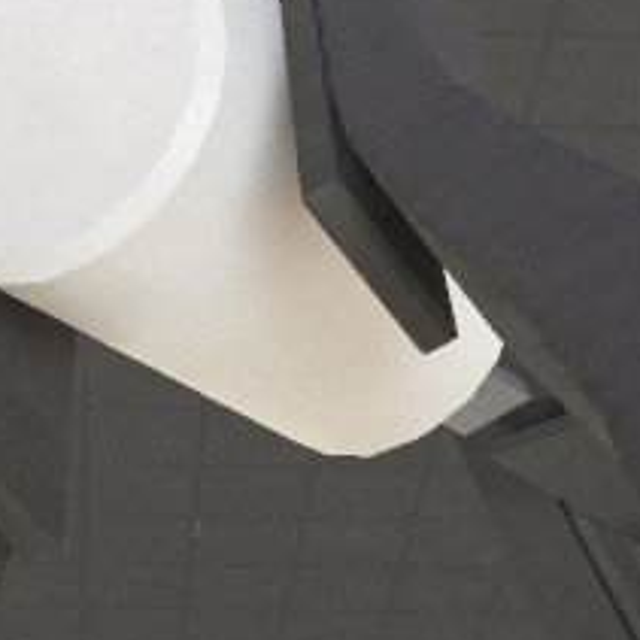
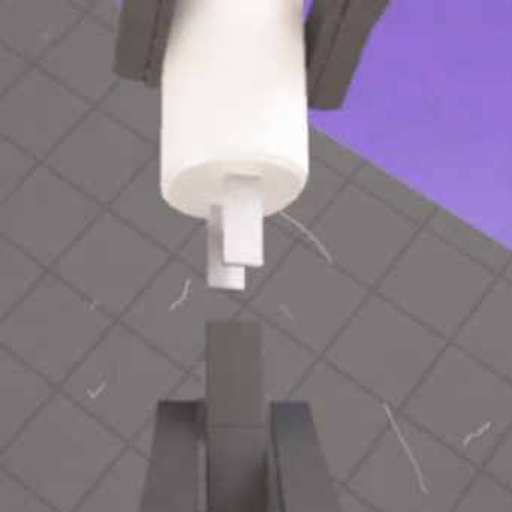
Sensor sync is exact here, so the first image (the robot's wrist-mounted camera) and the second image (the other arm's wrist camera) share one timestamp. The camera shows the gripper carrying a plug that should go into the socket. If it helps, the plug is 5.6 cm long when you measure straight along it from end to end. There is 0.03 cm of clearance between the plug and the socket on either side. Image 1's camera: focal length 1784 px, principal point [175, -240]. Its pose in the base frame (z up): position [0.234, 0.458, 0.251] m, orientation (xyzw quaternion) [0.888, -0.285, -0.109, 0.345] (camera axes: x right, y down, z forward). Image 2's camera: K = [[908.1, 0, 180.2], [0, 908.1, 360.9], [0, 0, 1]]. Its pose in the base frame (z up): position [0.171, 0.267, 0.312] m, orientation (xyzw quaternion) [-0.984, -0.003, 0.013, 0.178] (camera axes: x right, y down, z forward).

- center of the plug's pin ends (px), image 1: [468, 340]
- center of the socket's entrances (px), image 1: [510, 343]
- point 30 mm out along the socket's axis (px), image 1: [330, 221]
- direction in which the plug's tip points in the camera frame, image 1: [0.58, 0.52, 0.63]
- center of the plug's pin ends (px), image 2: [233, 279]
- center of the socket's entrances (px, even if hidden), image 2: [232, 335]
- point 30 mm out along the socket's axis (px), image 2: [231, 170]
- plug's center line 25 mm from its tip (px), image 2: [232, 142]
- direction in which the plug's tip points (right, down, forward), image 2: [-0.01, 0.97, -0.24]
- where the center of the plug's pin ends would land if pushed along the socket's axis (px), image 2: [233, 330]
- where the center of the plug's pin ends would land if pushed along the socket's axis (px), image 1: [518, 373]

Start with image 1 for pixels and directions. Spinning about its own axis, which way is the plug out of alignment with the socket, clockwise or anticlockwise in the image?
It's out anticlockwise.

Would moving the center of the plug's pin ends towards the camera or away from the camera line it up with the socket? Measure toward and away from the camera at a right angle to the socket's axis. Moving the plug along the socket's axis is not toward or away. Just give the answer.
away

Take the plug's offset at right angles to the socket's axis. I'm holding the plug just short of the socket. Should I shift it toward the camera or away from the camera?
I should shift it away from the camera.
